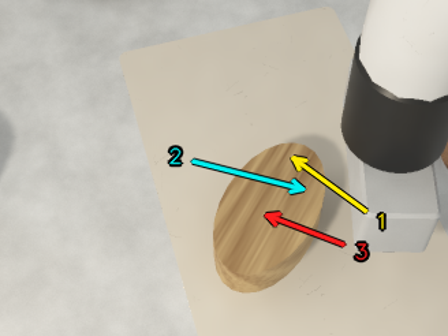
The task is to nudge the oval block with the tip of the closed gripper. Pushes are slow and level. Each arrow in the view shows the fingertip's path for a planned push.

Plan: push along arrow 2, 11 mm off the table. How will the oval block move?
It slides, and turns clockwise by about 50° (seen from above).
